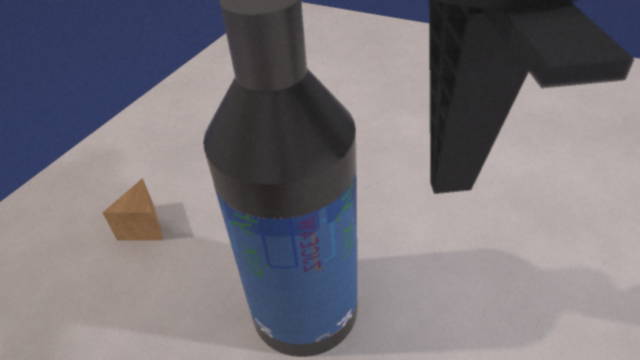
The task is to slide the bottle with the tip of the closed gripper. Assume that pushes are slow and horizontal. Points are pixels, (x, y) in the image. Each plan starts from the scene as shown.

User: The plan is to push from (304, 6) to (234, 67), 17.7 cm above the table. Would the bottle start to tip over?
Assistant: Yes.

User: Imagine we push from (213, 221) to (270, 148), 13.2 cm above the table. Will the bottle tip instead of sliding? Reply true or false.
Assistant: true
